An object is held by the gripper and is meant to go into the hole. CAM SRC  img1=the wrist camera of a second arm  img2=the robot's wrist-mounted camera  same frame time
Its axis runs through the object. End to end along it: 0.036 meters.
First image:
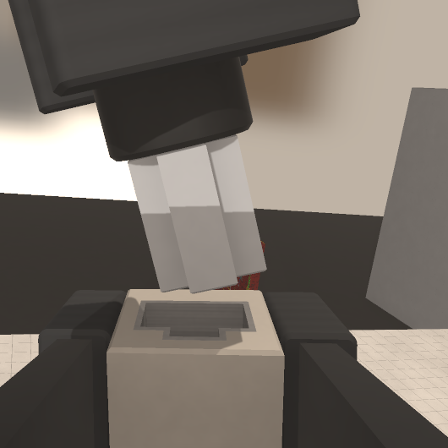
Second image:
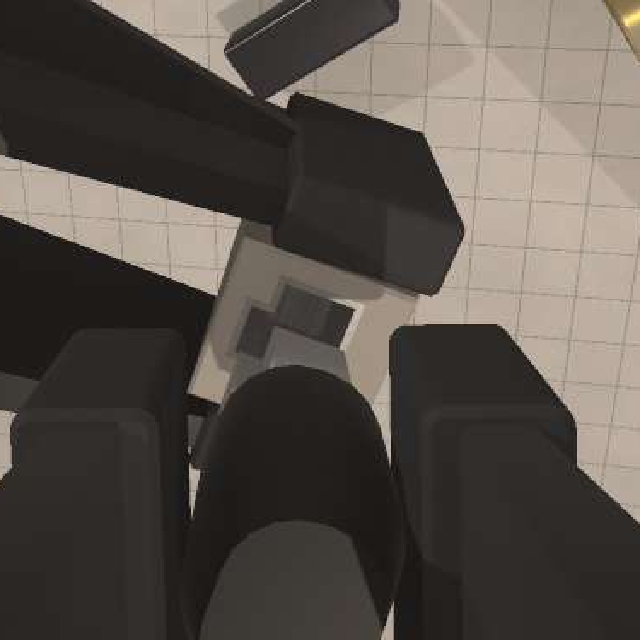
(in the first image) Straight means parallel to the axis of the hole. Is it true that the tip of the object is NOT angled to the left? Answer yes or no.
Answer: yes
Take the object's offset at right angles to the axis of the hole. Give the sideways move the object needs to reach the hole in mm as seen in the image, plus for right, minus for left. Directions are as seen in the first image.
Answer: -2.1 mm
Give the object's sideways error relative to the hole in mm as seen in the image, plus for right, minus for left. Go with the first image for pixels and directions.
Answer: +2.1 mm
